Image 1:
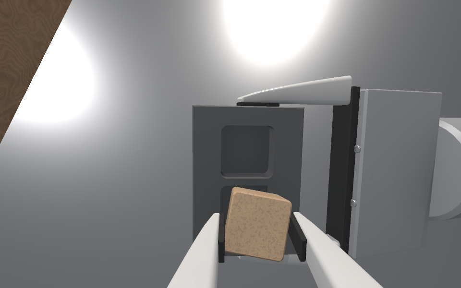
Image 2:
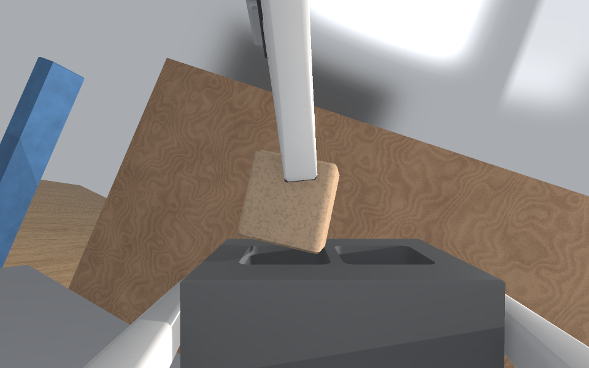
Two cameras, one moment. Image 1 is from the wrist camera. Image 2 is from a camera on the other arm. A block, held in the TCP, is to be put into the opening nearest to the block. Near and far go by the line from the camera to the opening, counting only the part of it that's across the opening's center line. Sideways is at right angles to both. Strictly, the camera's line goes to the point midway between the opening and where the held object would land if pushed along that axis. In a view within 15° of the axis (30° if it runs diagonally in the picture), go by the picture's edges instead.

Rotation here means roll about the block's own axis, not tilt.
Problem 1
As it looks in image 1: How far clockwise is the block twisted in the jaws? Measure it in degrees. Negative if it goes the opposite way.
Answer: 11.2
